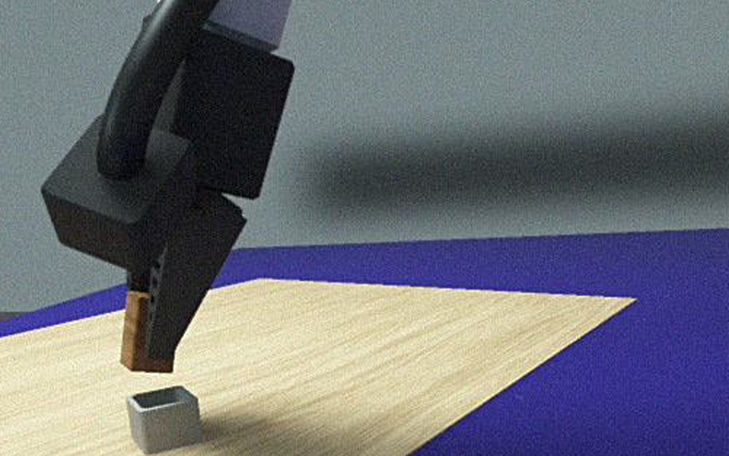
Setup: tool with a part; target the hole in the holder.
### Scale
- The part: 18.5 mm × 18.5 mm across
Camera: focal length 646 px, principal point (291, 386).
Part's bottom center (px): (145, 368)
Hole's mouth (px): (161, 397)
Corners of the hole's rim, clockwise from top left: (130, 396), (177, 386), (193, 398), (142, 409)
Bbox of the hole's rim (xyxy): [130, 386, 193, 409]
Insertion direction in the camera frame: [0.07, 0.95, 0.30]
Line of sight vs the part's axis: 79°
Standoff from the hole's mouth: 8.7 mm
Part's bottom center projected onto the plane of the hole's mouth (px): (148, 387)
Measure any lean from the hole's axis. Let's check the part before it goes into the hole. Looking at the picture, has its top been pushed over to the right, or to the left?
Right
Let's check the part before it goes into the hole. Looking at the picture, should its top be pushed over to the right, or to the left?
Left
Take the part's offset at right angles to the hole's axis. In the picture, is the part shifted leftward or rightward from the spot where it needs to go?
It's shifted leftward.
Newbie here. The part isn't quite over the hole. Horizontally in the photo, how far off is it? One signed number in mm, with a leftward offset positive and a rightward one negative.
+4.4 mm
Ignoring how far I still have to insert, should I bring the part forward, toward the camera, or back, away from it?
I should bring it forward.
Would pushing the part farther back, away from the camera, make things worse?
Yes
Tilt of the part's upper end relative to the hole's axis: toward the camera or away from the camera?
Away
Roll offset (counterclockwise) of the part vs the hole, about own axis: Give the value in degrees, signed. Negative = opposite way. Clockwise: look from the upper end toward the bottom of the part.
+1
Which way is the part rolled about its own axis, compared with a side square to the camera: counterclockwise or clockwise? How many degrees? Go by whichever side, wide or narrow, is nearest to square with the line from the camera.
Counterclockwise, 18°
